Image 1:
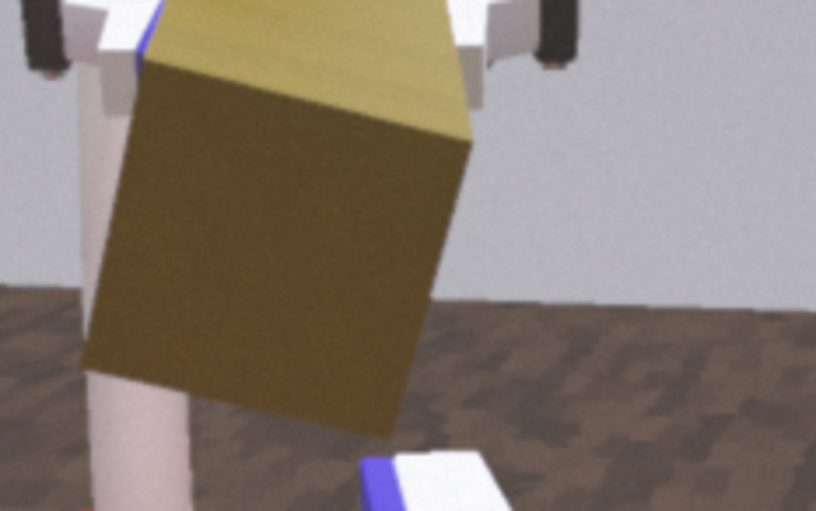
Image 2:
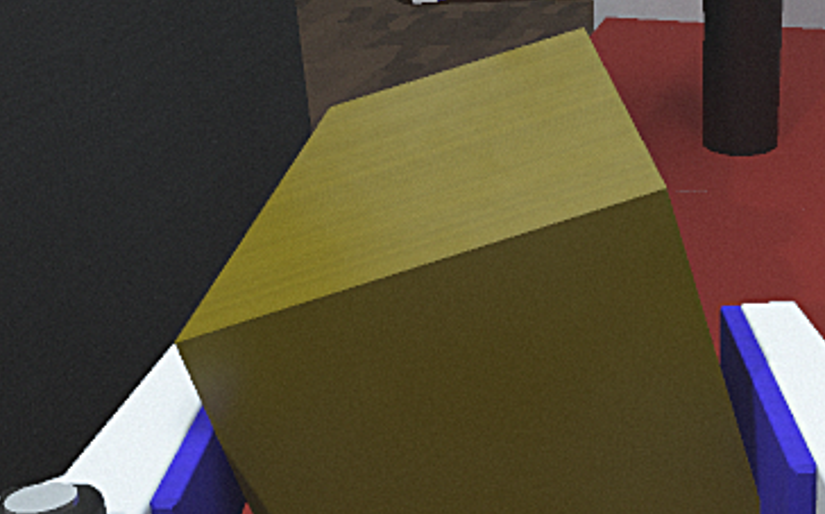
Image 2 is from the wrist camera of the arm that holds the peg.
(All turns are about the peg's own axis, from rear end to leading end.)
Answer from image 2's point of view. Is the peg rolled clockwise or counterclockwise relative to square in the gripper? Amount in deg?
counterclockwise, 16°
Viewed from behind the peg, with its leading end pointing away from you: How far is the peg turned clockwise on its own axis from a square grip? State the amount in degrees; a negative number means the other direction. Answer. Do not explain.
-16
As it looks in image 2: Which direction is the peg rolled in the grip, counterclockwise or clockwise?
counterclockwise
